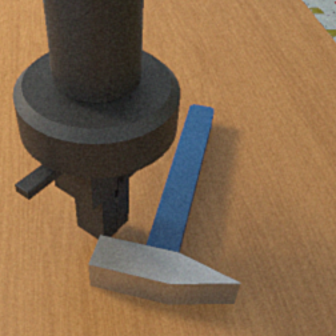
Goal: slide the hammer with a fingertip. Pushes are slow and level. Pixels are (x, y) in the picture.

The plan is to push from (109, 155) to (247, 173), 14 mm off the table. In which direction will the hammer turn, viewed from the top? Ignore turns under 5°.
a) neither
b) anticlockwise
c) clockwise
c
